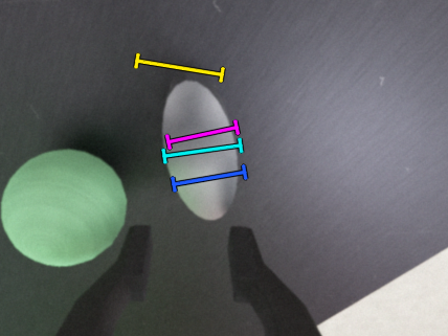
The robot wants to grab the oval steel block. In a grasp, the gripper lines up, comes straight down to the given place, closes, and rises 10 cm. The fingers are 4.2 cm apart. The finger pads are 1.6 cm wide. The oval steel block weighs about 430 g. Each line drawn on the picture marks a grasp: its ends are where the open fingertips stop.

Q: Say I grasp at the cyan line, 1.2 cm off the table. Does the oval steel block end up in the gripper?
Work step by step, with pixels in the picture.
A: Open fingertips: (164, 156) and (240, 145)
Way in: clear.
The fingers overlap it by 1.2 cm from their tips.
Width at the pads: 3.5 cm
Once gripped, the pads press on it head-on.
Weight: about 430 g
Center of mass: (201, 150), 0.0 cm horizontally from the middle of where it's gripped
The pads can hold that.
Answer: Yes.
